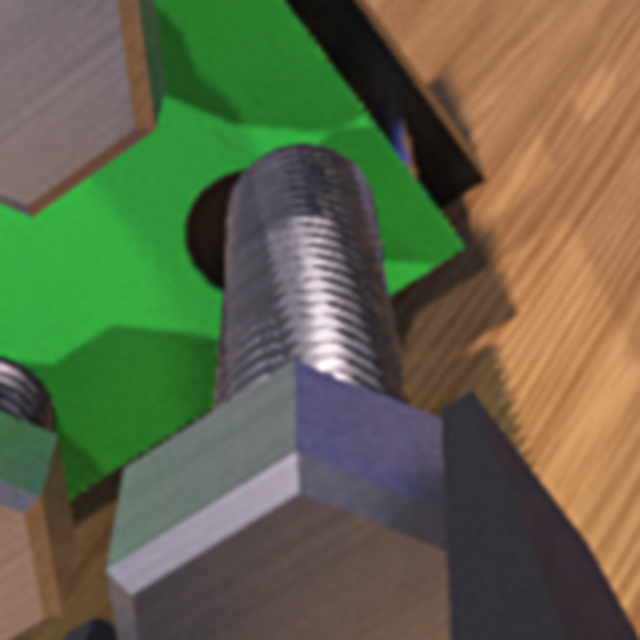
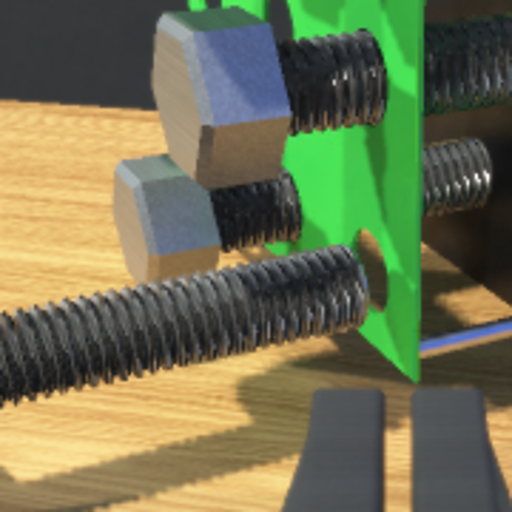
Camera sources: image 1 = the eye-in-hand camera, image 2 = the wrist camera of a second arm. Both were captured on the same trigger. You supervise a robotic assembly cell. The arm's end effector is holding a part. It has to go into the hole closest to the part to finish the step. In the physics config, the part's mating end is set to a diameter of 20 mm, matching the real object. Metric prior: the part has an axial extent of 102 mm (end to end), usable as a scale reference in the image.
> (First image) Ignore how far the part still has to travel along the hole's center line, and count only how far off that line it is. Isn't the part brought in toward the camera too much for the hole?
Yes
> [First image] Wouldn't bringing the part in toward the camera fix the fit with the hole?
No
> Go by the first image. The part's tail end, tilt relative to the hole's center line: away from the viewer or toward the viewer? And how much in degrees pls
toward, 1°
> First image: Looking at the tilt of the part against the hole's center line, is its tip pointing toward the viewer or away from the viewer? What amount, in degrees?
away, 1°
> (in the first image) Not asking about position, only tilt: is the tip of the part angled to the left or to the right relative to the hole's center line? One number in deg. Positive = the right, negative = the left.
-1
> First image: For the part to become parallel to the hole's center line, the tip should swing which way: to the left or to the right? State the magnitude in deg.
right, 1°
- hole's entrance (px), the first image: [255, 236]
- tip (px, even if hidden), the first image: [302, 210]
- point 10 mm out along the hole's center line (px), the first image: [253, 263]
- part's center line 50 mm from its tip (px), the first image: [308, 372]
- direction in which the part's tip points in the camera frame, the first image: [0.08, -0.40, 0.91]
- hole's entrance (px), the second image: [369, 271]
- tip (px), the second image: [351, 285]
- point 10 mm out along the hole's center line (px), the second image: [330, 279]
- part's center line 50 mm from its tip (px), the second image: [138, 331]
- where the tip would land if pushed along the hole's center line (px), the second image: [387, 278]
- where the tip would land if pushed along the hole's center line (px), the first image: [302, 186]
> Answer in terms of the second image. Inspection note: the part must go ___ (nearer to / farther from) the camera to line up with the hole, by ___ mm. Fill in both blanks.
Farther from, 9.7 mm
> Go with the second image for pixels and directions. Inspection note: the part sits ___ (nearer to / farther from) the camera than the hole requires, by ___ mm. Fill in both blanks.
Nearer to, 9.7 mm
